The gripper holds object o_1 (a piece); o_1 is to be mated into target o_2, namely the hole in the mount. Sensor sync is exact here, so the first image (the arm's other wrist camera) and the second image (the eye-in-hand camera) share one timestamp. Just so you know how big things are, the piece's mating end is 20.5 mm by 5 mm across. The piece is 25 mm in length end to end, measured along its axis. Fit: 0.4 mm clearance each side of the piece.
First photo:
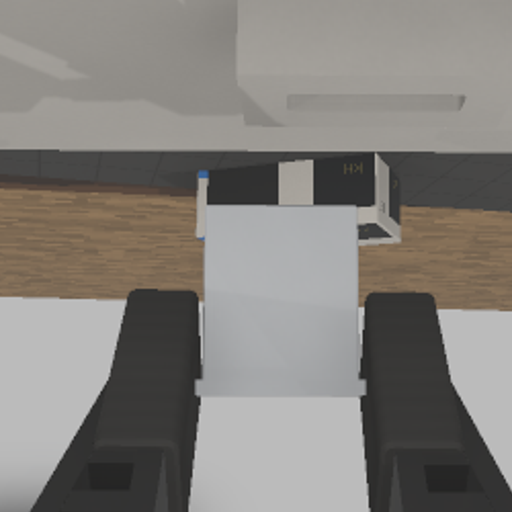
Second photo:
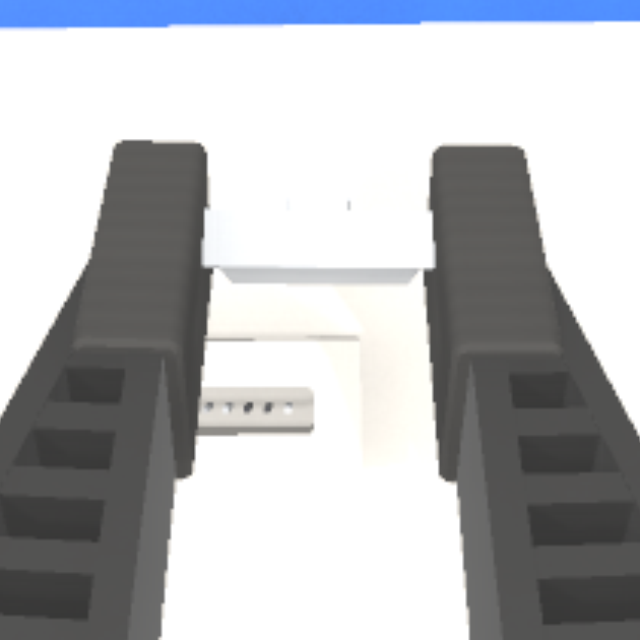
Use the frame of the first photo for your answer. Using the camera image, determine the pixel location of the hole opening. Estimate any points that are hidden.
(375, 103)

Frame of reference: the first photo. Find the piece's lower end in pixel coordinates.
(281, 207)

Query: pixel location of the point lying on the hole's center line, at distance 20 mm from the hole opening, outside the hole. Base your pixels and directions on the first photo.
(377, 265)

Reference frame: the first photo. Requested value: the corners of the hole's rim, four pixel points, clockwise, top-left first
(287, 93), (467, 94), (459, 112), (288, 111)

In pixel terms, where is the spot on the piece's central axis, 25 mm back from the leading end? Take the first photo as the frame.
(280, 393)

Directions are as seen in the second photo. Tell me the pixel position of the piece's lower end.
(320, 263)

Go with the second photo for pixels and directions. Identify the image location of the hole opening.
(225, 411)

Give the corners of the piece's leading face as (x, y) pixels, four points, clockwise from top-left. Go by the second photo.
(231, 240), (410, 242), (410, 285), (230, 283)

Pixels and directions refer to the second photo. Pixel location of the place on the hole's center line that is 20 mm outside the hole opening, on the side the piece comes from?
(211, 426)

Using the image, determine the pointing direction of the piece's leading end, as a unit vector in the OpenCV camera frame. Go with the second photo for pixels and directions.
[-0.02, 0.24, 0.97]

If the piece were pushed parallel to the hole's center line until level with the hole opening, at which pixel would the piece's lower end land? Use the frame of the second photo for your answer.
(320, 265)

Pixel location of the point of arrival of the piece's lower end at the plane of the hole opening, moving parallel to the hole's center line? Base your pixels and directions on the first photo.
(282, 148)

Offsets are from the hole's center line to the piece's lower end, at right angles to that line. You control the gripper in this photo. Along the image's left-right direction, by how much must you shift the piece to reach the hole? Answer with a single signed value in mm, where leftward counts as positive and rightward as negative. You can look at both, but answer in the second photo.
+11.4 mm

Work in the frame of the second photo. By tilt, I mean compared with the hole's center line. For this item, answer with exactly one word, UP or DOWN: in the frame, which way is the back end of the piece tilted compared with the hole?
UP

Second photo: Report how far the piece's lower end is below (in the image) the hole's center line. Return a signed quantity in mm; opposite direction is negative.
-17.8

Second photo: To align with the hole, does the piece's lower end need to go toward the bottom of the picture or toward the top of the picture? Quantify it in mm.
down, 17.8 mm

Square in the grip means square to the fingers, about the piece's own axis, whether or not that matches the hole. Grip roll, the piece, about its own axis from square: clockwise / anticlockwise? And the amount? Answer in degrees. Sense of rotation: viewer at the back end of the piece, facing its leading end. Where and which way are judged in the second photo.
0°

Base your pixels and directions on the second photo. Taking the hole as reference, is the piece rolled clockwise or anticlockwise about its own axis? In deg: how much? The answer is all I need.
clockwise, 1°
